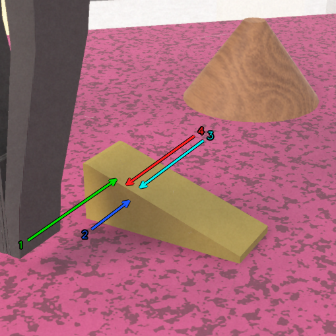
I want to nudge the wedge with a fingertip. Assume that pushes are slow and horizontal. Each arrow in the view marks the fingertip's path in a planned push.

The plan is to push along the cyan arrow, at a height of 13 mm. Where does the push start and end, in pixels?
From (202, 140) to (140, 187)

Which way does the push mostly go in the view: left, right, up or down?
left

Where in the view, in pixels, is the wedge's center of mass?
(155, 201)

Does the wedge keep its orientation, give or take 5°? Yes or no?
No
